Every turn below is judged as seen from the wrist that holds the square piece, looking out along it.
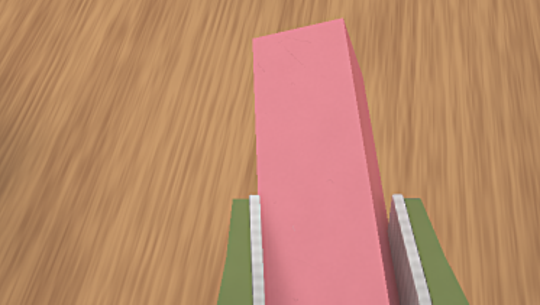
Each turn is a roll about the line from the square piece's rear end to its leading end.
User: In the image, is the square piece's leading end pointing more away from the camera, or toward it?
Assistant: Away
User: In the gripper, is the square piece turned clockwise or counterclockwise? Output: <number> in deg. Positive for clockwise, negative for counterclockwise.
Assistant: -18
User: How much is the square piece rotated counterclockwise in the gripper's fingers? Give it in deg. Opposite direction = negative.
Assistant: 18
